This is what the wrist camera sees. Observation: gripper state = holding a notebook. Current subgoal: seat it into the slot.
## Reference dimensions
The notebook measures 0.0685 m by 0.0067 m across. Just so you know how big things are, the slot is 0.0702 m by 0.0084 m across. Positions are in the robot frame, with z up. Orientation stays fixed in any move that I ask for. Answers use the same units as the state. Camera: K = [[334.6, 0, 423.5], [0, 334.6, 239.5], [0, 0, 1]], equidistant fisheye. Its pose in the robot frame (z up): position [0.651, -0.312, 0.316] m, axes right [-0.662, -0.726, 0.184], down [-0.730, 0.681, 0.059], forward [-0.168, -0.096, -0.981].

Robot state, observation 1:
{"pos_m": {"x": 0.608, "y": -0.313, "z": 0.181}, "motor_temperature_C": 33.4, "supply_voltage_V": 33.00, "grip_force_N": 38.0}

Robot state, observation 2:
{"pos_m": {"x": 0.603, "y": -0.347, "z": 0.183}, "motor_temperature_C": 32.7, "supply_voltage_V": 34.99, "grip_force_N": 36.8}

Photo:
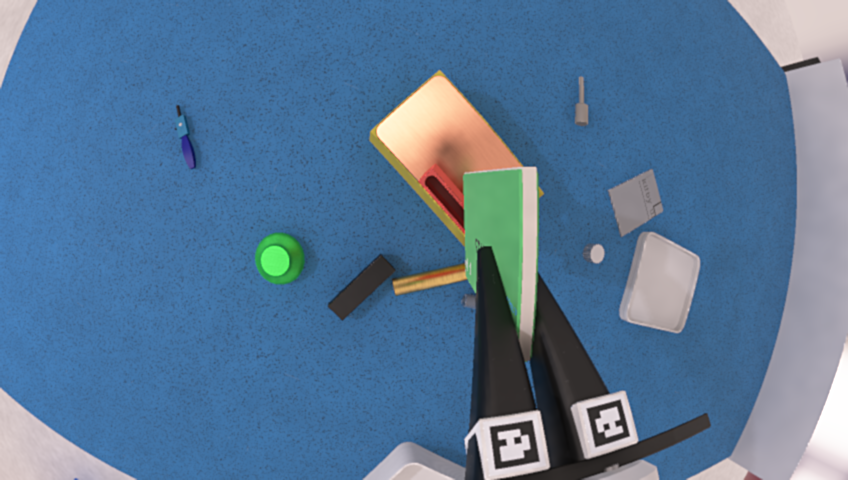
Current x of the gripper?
0.603
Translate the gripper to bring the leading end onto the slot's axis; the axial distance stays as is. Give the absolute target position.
{"x": 0.609, "y": -0.347, "z": 0.183}
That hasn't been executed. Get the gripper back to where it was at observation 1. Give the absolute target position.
{"x": 0.608, "y": -0.313, "z": 0.181}
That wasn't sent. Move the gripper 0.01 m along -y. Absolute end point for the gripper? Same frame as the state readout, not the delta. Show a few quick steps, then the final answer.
Now at {"x": 0.603, "y": -0.347, "z": 0.183}
Move by {"x": 0.000, "y": -0.010, "z": 0.000}
x: 0.603 + 0.000 = 0.603
y: -0.347 - 0.010 = -0.357
z: 0.183 + 0.000 = 0.183
Final answer: {"x": 0.603, "y": -0.357, "z": 0.183}
